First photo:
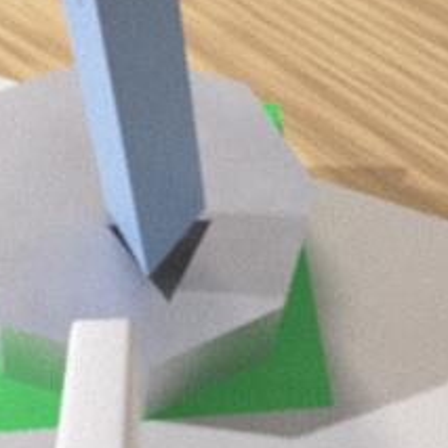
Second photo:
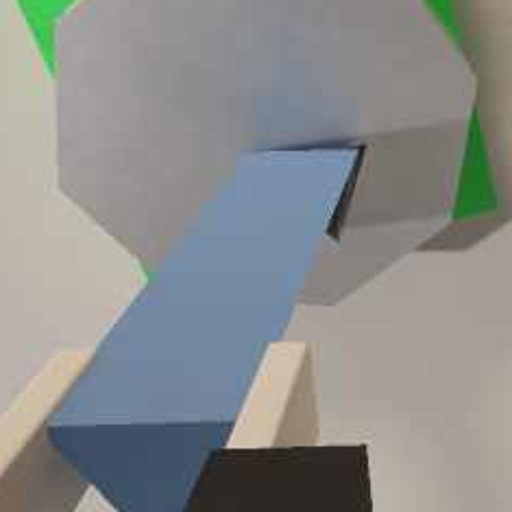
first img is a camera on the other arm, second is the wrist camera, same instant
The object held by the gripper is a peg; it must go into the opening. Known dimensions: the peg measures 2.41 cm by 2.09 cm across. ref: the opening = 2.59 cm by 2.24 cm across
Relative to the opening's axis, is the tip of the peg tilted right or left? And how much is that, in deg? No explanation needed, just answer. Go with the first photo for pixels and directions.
9.7° right

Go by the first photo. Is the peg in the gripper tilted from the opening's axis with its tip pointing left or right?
right

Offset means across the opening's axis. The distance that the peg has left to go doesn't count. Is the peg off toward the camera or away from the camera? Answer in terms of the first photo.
away from the camera

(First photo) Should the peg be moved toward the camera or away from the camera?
toward the camera

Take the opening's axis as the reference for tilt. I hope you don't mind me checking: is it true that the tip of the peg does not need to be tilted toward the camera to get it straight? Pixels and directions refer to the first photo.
Yes

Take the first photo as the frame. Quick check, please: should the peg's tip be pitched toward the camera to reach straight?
No

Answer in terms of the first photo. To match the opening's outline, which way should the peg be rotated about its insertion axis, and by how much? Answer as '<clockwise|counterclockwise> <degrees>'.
counterclockwise 10.9

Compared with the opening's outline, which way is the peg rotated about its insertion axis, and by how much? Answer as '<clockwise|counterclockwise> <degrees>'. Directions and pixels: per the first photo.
clockwise 10.9

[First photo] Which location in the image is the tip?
(153, 229)

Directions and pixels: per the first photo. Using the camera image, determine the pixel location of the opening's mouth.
(162, 248)

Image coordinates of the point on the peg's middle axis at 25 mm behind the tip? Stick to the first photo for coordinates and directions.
(141, 162)

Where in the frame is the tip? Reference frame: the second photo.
(306, 180)

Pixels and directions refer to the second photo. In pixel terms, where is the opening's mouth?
(320, 187)

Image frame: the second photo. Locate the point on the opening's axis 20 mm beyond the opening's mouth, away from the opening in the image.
(322, 227)

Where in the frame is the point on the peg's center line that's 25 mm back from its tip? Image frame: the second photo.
(284, 223)

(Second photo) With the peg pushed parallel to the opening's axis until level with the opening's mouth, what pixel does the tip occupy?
(306, 175)

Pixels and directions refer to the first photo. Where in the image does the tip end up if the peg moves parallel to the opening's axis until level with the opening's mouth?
(152, 236)
